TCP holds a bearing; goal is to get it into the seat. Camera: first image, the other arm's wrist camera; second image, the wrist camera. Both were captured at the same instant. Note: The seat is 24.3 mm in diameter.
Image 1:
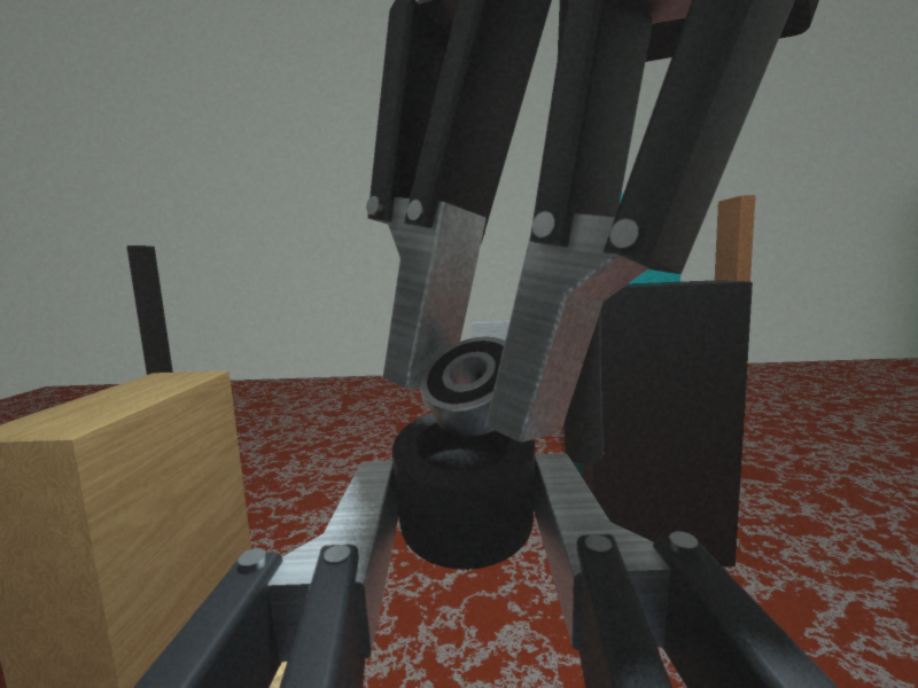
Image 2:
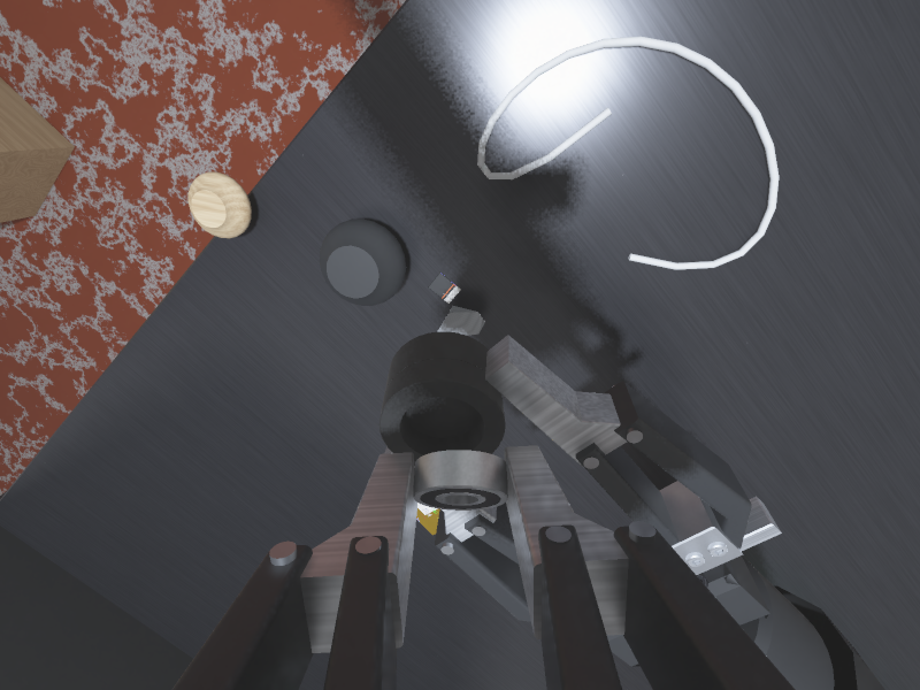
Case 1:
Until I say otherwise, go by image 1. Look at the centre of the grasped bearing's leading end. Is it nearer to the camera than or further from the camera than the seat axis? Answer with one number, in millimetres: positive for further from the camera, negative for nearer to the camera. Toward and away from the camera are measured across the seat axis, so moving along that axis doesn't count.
-2.9
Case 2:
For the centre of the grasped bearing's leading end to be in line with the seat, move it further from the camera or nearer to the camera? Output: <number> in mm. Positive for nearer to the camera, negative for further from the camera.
-2.9
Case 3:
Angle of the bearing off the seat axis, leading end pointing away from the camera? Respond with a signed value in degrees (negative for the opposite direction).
17
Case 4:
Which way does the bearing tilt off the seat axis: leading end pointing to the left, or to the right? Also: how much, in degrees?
17° right
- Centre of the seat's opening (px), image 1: (463, 441)
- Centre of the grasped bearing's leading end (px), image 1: (479, 396)
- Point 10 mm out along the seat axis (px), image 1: (461, 406)
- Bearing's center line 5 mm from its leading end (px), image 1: (473, 381)
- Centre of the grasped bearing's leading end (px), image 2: (460, 465)
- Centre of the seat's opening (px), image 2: (442, 429)
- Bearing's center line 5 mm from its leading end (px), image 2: (460, 485)
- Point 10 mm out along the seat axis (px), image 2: (441, 455)
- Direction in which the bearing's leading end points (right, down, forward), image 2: [0.02, -0.85, 0.53]
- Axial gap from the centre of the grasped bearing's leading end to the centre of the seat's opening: 14.4 mm
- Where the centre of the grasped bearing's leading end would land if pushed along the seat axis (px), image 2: (460, 426)
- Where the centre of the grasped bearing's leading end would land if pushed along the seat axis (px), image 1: (481, 447)
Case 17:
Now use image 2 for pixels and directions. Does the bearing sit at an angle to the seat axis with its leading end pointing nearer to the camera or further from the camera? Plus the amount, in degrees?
24° nearer
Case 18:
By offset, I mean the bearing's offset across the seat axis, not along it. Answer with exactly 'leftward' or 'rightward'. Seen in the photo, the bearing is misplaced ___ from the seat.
rightward
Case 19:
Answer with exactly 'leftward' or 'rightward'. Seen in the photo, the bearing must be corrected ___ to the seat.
leftward
